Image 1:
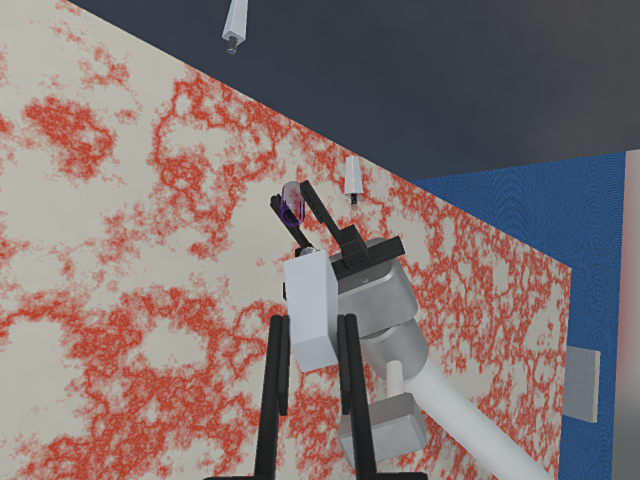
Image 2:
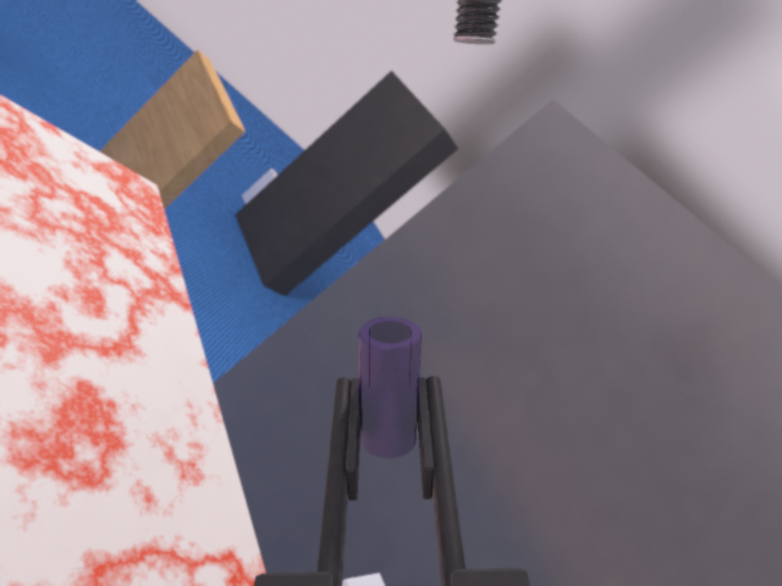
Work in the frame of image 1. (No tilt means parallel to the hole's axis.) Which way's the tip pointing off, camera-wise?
Away from the camera.

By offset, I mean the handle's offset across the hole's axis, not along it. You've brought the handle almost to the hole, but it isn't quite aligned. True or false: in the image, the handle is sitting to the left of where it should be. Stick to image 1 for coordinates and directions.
False

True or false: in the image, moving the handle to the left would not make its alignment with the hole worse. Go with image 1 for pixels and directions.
True

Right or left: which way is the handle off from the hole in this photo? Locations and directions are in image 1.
It's off to the right.

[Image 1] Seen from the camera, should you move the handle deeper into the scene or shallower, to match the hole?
Deeper
